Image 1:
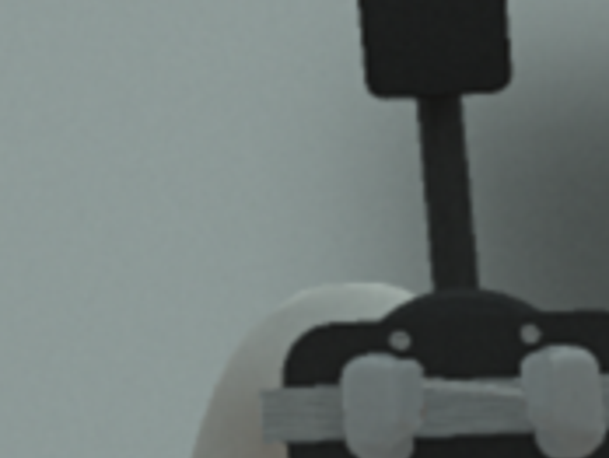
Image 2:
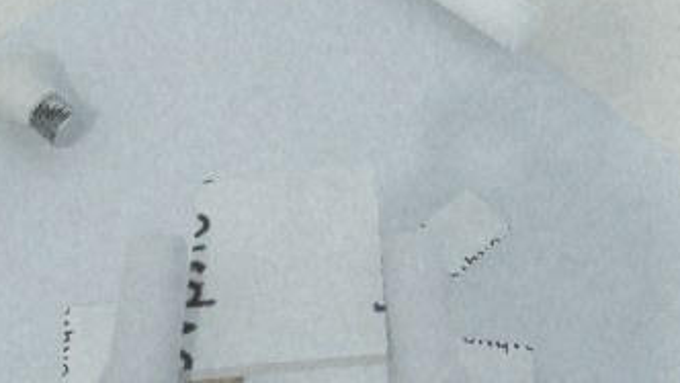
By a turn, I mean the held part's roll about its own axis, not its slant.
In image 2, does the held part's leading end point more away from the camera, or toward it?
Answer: away
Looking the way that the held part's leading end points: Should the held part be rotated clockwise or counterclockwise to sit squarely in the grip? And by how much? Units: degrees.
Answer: 8.3° clockwise
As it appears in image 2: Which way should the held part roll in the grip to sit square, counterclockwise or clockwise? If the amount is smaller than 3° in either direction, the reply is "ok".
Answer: clockwise
